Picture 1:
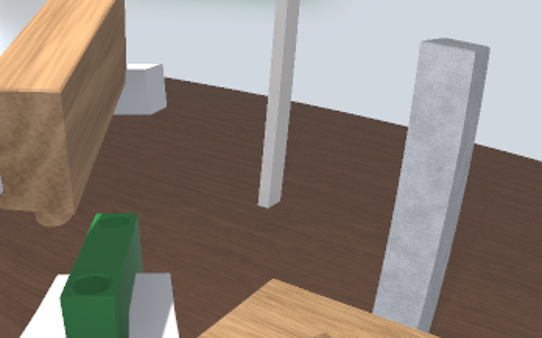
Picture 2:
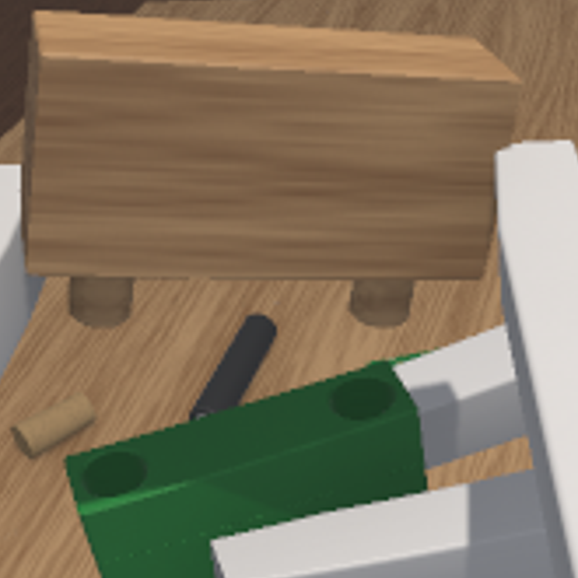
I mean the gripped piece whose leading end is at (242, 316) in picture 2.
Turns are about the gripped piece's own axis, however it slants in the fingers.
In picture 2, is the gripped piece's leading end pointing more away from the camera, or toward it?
Away
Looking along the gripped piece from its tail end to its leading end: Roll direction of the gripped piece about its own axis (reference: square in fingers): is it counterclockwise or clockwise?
Counterclockwise
